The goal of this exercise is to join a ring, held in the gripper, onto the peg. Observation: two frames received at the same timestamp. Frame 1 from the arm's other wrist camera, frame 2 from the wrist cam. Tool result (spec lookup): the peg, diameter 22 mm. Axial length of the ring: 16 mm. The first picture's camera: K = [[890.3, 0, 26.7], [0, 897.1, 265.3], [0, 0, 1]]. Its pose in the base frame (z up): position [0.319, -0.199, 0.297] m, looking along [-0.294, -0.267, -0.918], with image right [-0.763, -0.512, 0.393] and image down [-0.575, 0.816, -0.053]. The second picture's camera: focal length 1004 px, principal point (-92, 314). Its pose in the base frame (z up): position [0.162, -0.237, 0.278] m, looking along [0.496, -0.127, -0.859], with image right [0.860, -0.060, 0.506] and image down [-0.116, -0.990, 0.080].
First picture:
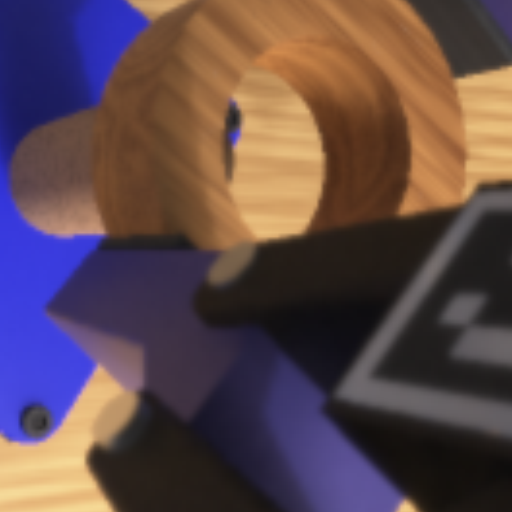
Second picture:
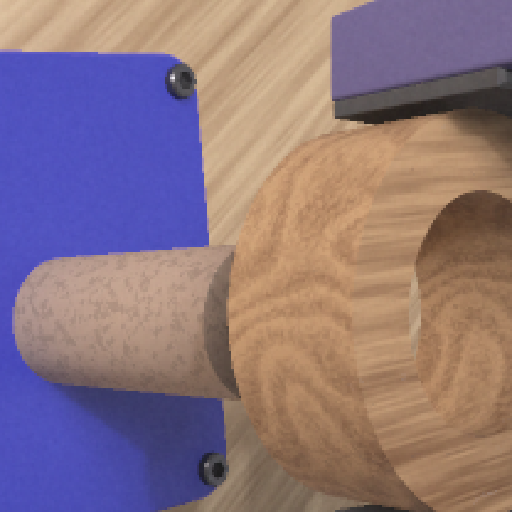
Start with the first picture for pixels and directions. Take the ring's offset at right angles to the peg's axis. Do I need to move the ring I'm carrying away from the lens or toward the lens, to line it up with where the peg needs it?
I need to move it toward the lens.
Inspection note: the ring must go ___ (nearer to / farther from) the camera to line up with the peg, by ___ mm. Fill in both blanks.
Nearer to, 0.6 mm
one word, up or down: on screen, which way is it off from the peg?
down
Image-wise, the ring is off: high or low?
Low
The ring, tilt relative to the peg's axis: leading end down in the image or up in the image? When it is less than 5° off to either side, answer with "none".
none
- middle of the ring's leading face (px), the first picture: (241, 164)
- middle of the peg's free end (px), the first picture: (171, 157)
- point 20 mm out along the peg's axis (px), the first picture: (249, 141)
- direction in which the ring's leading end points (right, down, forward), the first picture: [-0.35, -0.01, 0.94]
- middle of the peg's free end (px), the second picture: (260, 322)
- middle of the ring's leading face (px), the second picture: (354, 314)
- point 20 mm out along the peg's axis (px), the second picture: (393, 323)
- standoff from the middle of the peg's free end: 16.6 mm
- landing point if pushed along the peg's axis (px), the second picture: (247, 314)
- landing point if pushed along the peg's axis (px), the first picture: (178, 174)
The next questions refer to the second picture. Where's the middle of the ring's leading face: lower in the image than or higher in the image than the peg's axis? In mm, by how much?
higher, 1.2 mm
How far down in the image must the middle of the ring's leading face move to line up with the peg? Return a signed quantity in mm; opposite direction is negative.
1.2
